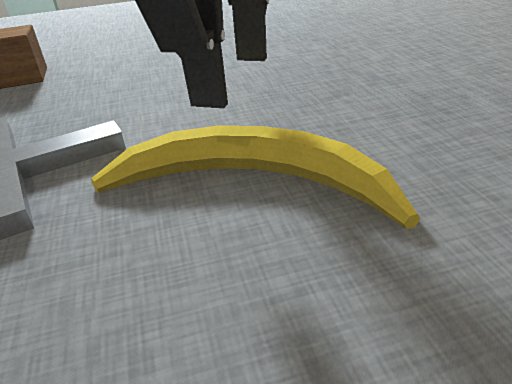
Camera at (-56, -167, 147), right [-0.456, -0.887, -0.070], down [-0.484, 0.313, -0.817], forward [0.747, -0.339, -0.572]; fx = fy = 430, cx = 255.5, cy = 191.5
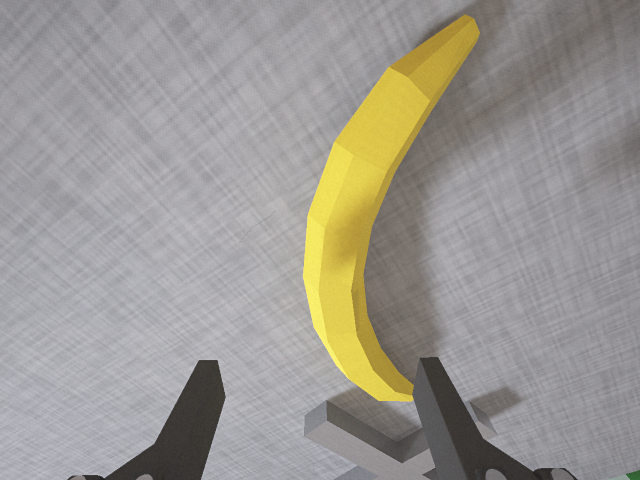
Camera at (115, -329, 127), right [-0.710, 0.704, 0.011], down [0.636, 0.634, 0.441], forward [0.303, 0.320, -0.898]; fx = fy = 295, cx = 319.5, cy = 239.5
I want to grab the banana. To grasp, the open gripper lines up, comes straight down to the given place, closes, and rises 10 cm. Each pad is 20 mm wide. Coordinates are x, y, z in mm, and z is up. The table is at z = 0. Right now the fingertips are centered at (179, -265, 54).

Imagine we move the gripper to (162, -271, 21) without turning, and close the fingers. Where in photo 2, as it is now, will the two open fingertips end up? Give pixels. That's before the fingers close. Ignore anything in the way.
(255, 287) and (414, 285)

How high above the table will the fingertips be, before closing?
21 mm

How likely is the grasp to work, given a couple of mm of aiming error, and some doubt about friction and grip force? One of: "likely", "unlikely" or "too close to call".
too close to call

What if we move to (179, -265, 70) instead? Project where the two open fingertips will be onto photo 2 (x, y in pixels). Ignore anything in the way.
(206, 425) and (431, 422)

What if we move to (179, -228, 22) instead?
(300, 358) and (439, 356)

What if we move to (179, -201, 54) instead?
(342, 451) and (504, 449)

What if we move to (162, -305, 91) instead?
(38, 401) and (414, 396)
